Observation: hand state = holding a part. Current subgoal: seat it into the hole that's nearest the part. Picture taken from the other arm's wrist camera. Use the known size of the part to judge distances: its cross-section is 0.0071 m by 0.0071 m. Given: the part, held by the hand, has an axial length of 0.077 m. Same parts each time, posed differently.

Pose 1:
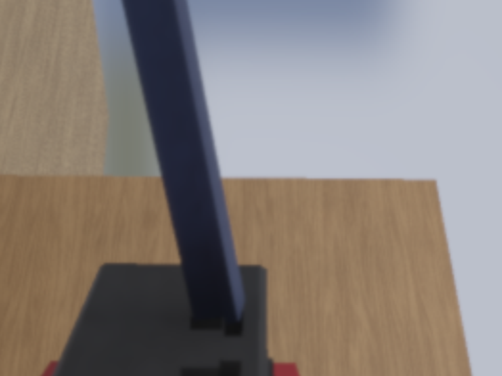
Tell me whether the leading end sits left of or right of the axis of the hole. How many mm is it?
0.4 mm right
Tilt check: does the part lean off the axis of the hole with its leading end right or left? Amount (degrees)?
10° right
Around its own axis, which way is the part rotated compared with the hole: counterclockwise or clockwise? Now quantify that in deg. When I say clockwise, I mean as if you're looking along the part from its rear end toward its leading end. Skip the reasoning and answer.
6° clockwise
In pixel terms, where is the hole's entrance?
[215, 323]
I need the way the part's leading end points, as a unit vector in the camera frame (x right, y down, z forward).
[0.17, 0.89, 0.42]

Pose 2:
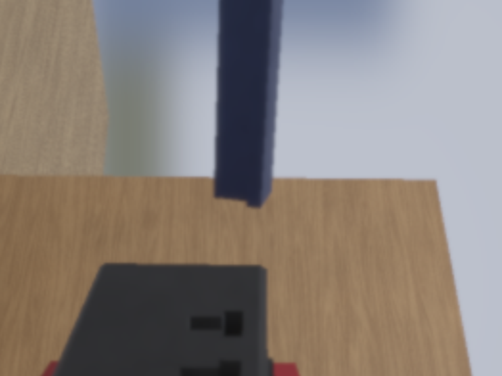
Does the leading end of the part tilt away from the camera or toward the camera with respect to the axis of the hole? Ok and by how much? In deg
0°
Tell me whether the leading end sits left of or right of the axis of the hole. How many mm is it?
3.7 mm right
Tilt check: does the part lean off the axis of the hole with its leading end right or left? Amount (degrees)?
2° left
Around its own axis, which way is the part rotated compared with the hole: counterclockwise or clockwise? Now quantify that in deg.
12° clockwise
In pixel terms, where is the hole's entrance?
[215, 323]
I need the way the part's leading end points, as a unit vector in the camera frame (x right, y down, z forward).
[-0.04, 0.90, 0.43]

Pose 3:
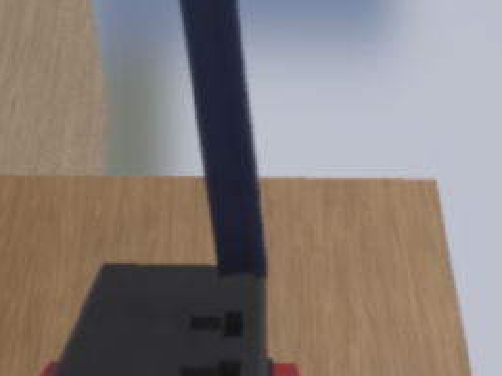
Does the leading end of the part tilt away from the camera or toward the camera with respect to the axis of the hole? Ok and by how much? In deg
4° toward
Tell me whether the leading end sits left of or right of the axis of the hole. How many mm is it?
4.0 mm right
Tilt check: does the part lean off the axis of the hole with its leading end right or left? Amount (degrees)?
7° right
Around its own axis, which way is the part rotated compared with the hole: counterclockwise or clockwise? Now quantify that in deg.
0°
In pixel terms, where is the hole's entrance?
[215, 323]
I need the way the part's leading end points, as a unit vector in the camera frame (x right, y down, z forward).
[0.12, 0.92, 0.36]

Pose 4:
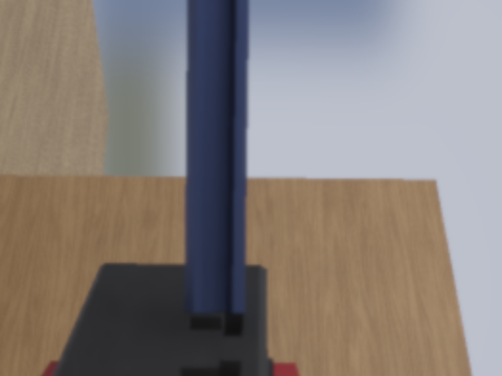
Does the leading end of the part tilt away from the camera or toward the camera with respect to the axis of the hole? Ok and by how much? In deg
21° toward
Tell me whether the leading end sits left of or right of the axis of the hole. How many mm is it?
0.6 mm left
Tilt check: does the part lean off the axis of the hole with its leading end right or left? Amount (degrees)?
1° left
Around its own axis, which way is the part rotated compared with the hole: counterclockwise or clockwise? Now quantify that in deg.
29° counterclockwise
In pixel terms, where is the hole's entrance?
[215, 323]
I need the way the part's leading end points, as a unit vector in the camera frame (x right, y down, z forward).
[-0.01, 1.00, 0.07]

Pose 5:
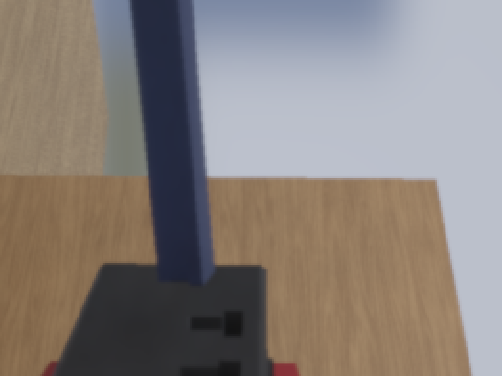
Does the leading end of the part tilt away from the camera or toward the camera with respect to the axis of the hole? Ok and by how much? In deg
9° toward
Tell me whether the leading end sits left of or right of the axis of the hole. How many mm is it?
4.3 mm left
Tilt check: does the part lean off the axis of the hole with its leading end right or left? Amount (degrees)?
4° right
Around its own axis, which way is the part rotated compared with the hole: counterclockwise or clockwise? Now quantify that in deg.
10° clockwise
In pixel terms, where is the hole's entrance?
[215, 323]
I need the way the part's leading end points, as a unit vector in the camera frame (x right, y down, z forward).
[0.07, 0.96, 0.28]

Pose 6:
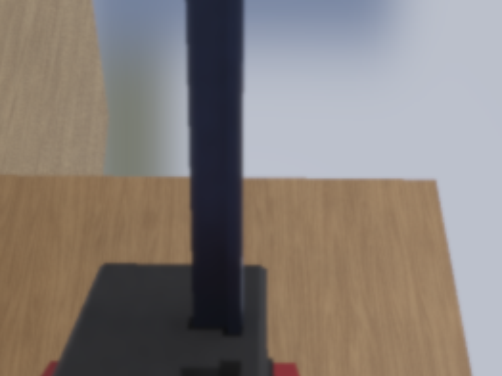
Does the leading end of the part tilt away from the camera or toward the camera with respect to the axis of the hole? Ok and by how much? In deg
0°
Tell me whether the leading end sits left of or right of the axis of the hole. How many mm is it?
0.3 mm right
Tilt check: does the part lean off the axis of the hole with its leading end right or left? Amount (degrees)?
0°
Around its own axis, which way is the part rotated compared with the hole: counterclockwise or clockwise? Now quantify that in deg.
0°
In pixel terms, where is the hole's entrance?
[215, 323]
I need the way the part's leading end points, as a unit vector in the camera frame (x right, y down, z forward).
[0.00, 0.90, 0.43]

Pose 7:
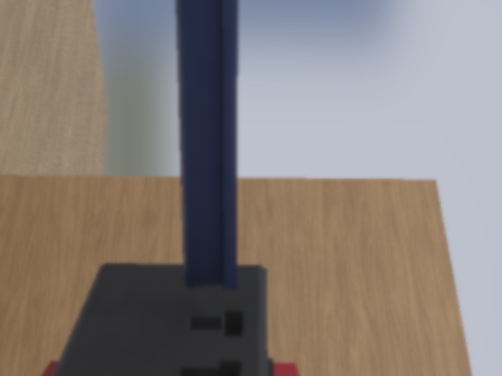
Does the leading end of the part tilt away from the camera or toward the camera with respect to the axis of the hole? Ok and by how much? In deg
0°
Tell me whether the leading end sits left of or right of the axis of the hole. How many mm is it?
0.9 mm left
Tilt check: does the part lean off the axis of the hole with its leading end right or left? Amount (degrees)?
0°
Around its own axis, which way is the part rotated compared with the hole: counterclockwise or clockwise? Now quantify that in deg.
14° counterclockwise
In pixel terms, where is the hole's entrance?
[215, 323]
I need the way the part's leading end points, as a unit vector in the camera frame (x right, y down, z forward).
[0.00, 0.90, 0.43]

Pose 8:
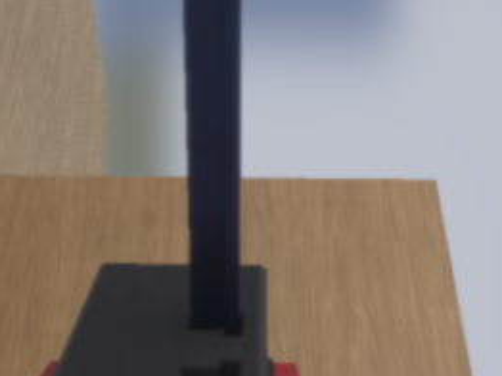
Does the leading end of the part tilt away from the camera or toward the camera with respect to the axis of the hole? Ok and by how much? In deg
0°
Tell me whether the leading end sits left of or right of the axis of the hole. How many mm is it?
0.0 mm
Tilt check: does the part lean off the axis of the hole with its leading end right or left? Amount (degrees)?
0°
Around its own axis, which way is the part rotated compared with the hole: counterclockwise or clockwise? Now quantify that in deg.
0°
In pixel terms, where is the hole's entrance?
[215, 323]
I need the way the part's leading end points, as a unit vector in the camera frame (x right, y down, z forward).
[0.00, 0.90, 0.43]
